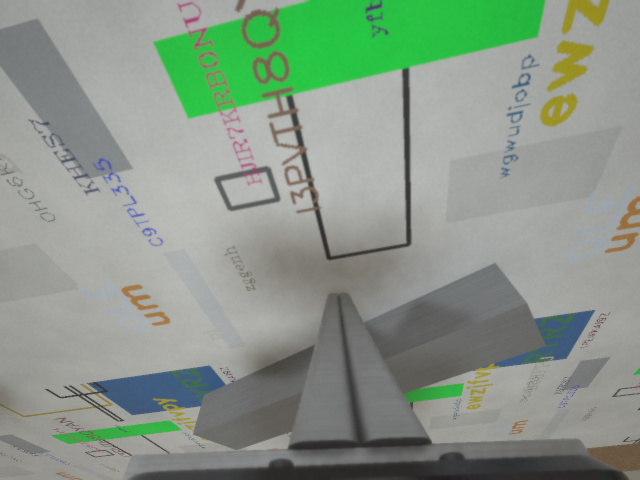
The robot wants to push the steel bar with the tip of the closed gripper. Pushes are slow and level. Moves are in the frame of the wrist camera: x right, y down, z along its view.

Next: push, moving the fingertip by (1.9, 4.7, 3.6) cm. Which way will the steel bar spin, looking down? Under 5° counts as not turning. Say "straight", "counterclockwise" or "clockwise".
clockwise
